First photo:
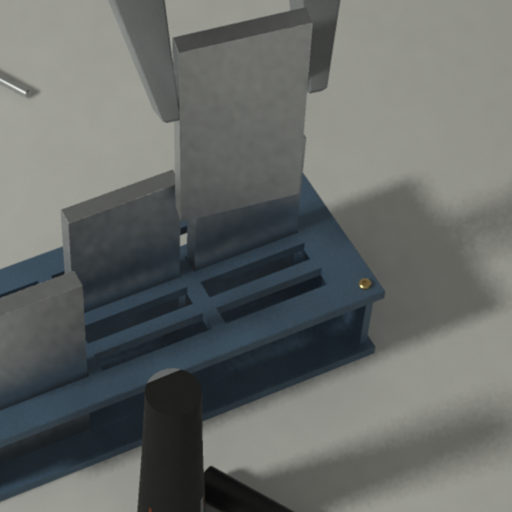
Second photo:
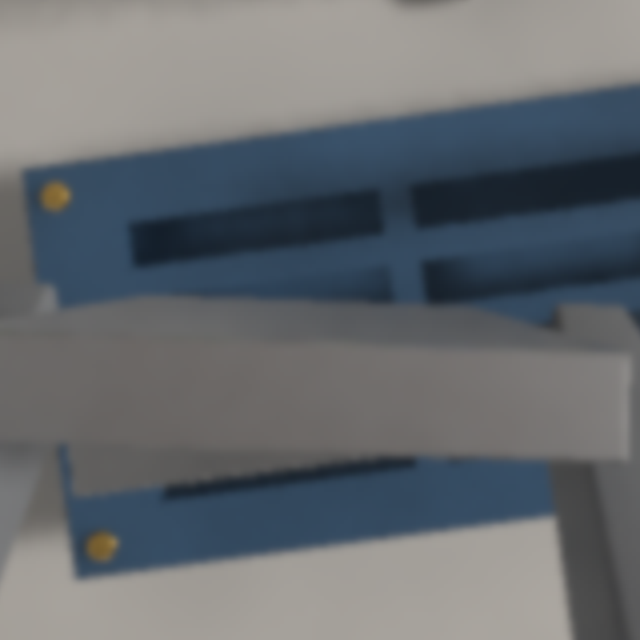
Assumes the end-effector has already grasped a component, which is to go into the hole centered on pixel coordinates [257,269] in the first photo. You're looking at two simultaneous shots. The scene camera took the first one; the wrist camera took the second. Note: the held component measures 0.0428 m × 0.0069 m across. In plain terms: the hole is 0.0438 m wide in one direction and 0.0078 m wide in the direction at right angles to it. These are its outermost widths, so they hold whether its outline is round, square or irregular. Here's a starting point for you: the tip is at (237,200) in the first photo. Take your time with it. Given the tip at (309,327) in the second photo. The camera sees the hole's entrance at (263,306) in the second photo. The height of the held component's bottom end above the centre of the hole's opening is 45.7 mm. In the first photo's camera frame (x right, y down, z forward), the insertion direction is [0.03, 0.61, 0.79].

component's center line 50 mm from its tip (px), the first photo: (240,110)
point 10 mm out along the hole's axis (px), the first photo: (259,253)
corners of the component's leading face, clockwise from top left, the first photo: (175,206), (292,178), (298,194), (180,222)
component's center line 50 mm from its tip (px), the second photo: (301,352)
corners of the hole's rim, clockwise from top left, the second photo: (132,300), (389,265), (395,311), (138,346)
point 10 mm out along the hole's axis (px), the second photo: (257,311)
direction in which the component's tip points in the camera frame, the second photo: [-0.02, 0.08, 1.00]
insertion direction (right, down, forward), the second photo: [0.02, 0.02, 1.00]
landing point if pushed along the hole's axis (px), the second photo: (325,297)
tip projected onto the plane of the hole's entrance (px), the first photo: (232,279)

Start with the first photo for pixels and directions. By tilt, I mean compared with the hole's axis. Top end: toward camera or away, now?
toward

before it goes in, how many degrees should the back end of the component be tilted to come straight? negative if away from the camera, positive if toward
-4°

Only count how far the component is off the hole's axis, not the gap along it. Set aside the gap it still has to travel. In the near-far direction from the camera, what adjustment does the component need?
Move it farther from the camera.

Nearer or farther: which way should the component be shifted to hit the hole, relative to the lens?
Farther

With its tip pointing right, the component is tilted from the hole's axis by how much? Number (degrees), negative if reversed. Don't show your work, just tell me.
1

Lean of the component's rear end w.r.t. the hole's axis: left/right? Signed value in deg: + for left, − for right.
1

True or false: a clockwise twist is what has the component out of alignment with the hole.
True

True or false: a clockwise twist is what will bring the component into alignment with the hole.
False

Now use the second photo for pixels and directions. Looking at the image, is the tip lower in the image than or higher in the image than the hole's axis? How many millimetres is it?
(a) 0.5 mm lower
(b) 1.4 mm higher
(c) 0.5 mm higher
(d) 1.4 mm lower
b
